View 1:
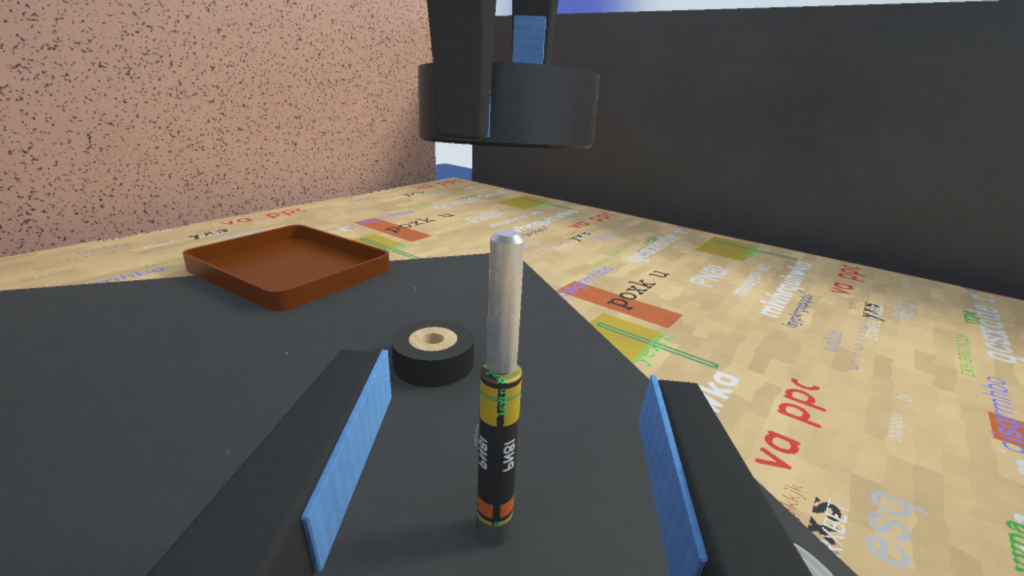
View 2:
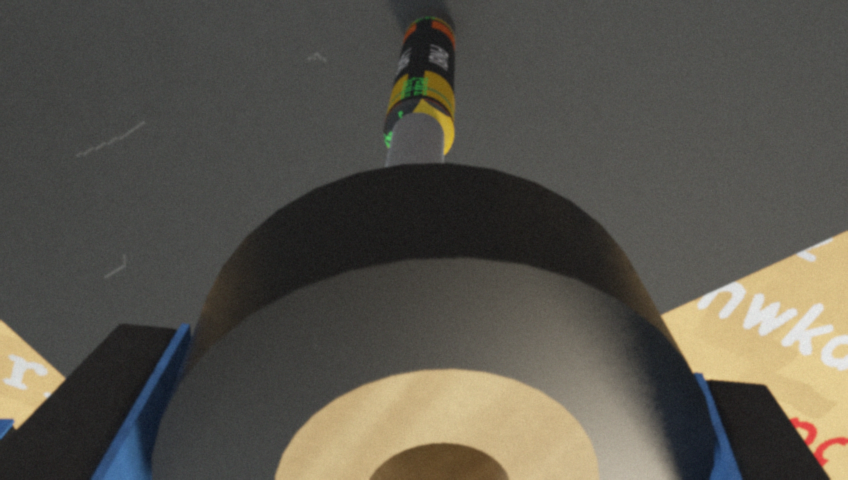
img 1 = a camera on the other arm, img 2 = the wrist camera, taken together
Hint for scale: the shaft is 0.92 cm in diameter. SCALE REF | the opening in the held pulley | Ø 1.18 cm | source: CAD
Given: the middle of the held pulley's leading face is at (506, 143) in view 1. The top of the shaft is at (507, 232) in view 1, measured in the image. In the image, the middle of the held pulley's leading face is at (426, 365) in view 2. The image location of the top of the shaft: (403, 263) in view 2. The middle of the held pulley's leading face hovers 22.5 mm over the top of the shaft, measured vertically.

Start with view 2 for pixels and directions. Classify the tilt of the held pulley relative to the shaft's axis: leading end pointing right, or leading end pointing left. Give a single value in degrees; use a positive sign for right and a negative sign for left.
-5

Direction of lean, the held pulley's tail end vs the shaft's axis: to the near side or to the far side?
Near side

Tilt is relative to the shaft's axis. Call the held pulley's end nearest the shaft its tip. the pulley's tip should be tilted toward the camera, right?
yes

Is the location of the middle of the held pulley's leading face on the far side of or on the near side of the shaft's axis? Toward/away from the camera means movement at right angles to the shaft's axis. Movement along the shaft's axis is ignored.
Near side

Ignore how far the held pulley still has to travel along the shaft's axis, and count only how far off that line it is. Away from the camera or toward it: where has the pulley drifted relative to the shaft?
Toward it
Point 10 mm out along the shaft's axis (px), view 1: (509, 195)
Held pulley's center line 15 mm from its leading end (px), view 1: (508, 80)
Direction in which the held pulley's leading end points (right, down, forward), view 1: [-0.05, 0.95, 0.31]
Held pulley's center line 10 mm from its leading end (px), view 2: (433, 438)
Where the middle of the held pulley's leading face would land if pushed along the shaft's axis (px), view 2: (433, 248)
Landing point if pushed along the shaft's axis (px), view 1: (502, 228)
